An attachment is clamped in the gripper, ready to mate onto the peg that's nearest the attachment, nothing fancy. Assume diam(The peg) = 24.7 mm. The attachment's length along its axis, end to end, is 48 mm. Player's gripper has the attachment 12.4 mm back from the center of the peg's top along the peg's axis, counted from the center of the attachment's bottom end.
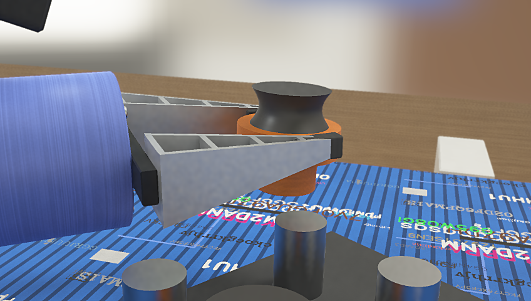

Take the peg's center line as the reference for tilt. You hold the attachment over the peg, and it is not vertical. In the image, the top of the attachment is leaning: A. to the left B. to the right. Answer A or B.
B
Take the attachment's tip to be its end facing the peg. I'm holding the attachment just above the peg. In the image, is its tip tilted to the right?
No
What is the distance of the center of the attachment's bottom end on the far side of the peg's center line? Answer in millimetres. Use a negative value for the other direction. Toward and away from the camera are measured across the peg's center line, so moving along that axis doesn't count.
12.7
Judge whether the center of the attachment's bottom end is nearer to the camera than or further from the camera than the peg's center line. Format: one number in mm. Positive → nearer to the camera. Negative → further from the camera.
-12.7
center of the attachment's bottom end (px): [284, 185]
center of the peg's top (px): [300, 220]
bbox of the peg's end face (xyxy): [275, 210, 326, 231]
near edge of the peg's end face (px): [300, 231]
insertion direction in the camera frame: [-0.02, 0.95, 0.30]
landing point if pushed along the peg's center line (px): [283, 209]
